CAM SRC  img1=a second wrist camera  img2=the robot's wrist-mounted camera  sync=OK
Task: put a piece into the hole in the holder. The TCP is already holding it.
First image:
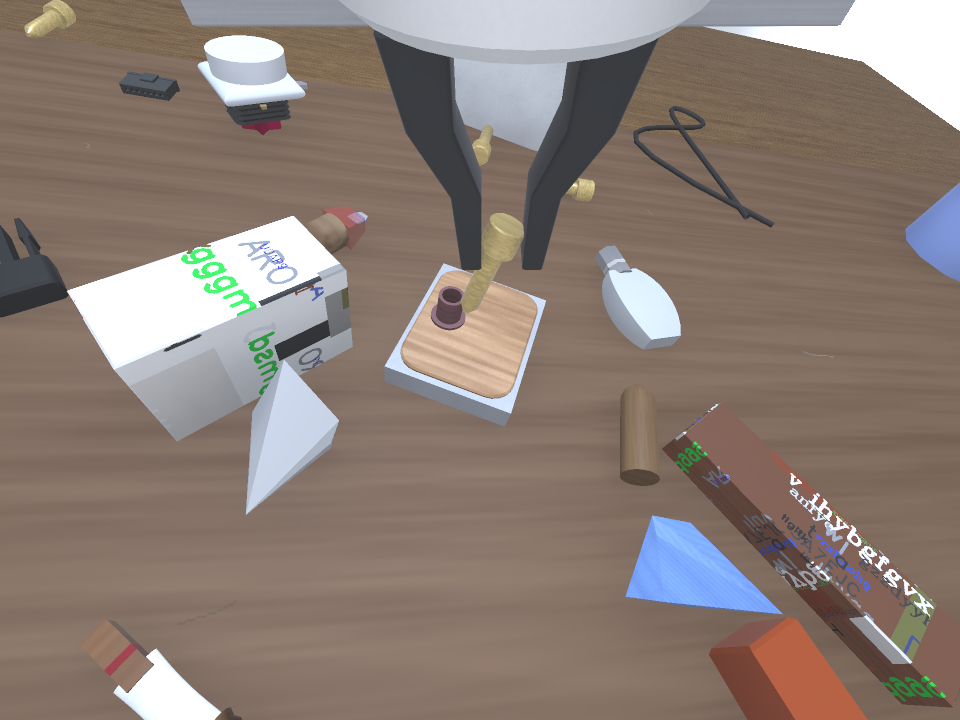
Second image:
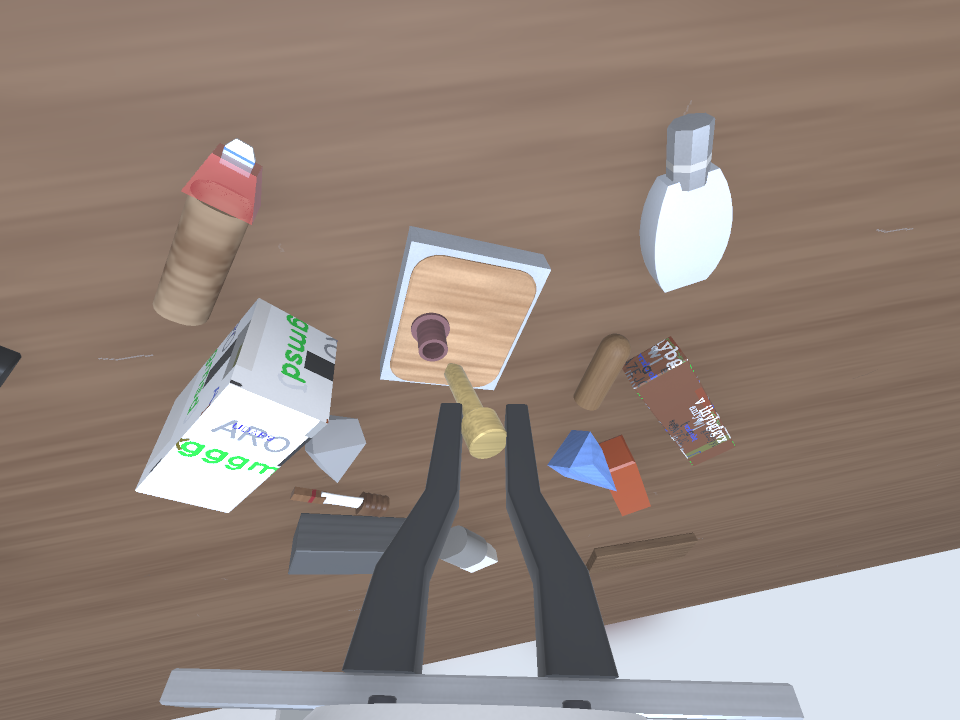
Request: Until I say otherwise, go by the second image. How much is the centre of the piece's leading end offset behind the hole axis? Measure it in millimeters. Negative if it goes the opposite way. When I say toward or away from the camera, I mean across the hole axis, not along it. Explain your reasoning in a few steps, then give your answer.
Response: The second image: tip at (450, 365), hole at (433, 350)
The first image: tip at (465, 311), hole at (452, 295)
Let g be the gap along the axis, d the offset away from the second image's camera, and s the offset to the right in the second image
s ≈ 5.2 mm
In the second image it looks 6.0 mm out along the axis: 0.67 g + 0.74 d - 0.02 s = 6.0
In the first image it looks -4.8 mm out along the axis: 0.7 g - 0.71 d + 0.1 s = -4.8
Solving: g = 0.4 mm, d = 7.9 mm
Answer: 7.9

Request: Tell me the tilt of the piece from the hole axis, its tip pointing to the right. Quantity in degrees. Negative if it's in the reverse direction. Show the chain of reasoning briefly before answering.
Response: Tip at (450, 365)
30 mm back along its center line: (478, 422)
If it were straight, that would be at (461, 431)
The difference has a component of 18.2 px to the right
At about 3.18 px/mm, that's 18.2 / 3.18 = 5.7 mm
Its back end leans asin(5.7 / 30) = 11° that way, so its tip points to the left
Answer: -11

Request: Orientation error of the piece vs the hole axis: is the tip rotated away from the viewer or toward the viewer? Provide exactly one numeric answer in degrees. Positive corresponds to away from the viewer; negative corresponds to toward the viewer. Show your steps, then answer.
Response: Tip at (450, 365)
30 mm back along its center line: (478, 422)
If it were straight, that would be at (461, 431)
The difference has a component of 4.5 px toward the viewer
At about 1.94 px/mm, that's 4.5 / 1.94 = 2.3 mm
Its back end leans asin(2.3 / 30) = 4° that way, so its tip points away from the viewer
Answer: 4
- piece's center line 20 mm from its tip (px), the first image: (485, 271)
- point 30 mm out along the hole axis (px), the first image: (463, 233)
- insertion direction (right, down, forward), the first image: [-0.18, 0.58, 0.80]
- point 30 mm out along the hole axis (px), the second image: (442, 417)
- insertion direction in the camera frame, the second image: [-0.16, -0.68, 0.71]
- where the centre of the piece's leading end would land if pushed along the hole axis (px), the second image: (450, 364)
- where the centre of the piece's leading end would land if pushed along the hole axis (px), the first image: (465, 312)

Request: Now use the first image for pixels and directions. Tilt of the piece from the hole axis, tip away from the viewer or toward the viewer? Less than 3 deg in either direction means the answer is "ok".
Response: toward
